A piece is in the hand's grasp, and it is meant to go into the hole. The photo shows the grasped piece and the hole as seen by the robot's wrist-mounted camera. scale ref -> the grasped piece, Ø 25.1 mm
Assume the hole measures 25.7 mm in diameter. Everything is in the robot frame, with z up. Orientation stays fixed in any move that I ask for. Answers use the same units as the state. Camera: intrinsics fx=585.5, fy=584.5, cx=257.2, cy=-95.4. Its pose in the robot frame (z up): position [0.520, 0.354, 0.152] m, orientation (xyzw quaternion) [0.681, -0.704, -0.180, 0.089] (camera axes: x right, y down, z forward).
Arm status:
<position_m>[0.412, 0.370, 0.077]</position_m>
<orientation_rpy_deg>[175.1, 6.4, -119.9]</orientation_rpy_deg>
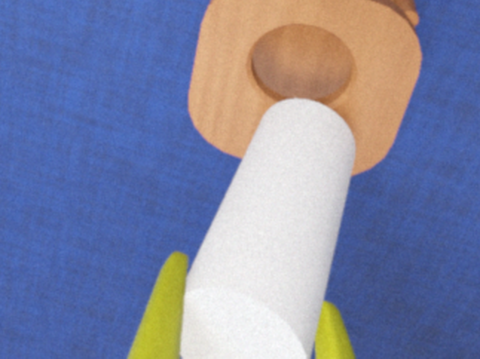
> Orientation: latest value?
[175.1, 6.4, -119.9]
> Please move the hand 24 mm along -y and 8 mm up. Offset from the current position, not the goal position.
[0.000, -0.024, 0.008]
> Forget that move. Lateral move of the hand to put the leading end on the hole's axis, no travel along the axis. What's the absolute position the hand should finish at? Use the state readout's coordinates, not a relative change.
[0.431, 0.371, 0.077]
